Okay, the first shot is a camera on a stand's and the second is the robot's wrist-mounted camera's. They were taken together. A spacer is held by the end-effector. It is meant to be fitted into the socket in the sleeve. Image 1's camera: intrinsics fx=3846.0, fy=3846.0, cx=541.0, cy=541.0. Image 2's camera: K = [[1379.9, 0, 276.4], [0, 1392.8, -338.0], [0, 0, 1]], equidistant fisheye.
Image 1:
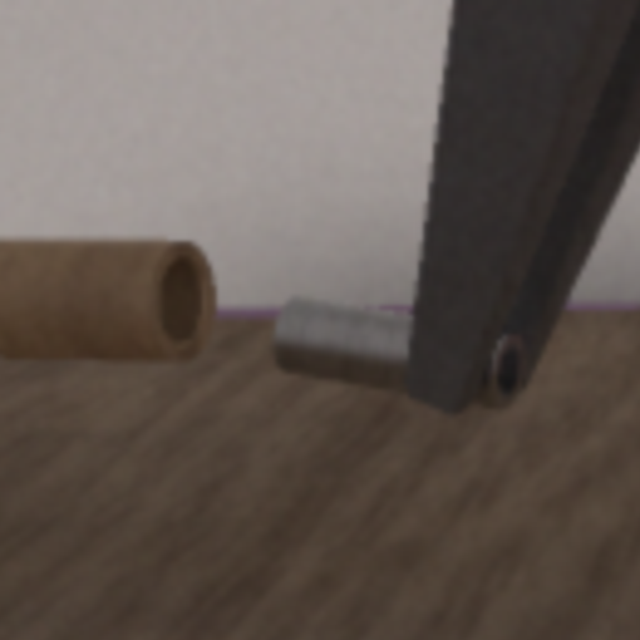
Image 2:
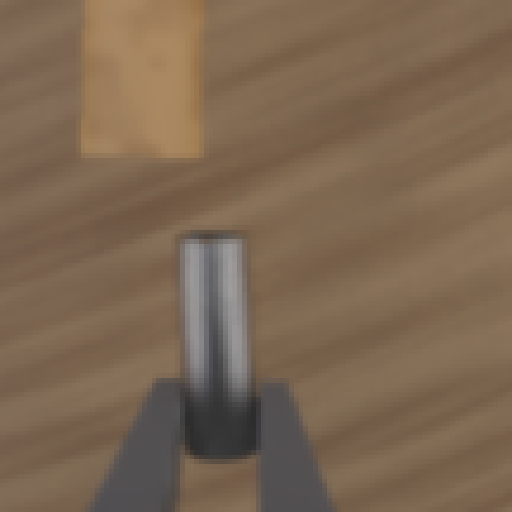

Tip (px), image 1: [292, 334]
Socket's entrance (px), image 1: [183, 301]
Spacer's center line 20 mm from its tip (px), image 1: [492, 368]
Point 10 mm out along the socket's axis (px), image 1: [279, 303]
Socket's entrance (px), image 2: [140, 156]
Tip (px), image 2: [211, 235]
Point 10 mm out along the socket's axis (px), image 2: [139, 264]
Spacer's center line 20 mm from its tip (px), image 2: [221, 436]
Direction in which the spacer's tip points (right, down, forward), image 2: [-0.04, -0.98, 0.22]
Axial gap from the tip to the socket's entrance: 7.3 mm
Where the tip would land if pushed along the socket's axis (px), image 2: [212, 158]
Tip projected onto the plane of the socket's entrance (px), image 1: [223, 332]

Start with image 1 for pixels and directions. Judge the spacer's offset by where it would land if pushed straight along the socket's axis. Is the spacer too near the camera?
No

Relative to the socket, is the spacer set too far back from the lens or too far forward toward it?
Too far back from the lens, 6.7 mm.

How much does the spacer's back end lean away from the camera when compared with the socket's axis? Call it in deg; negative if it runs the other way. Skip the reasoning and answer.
+4

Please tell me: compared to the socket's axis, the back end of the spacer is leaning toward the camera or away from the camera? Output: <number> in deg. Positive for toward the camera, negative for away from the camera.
-4

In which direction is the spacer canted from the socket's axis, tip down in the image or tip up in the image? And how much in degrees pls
Up, 8 degrees

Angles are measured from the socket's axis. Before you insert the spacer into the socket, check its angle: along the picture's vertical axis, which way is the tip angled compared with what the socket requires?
Up

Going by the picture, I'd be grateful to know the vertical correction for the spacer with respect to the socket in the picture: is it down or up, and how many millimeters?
Up, 2.8 mm
